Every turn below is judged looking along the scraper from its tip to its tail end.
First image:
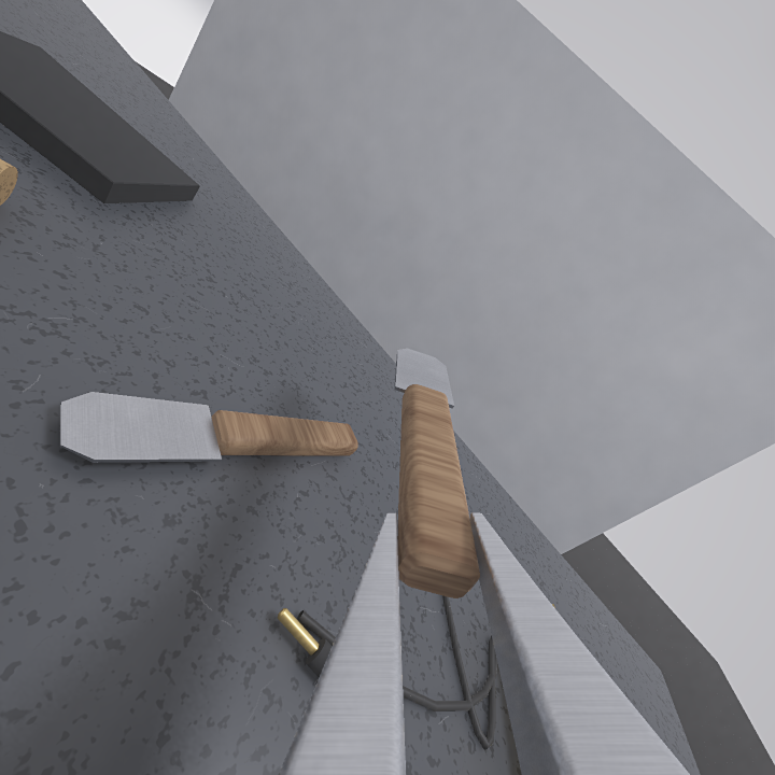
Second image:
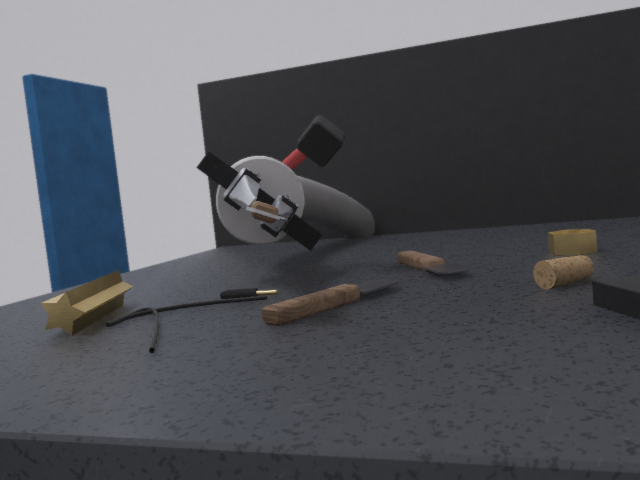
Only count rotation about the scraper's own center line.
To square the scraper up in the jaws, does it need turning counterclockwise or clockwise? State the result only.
Clockwise
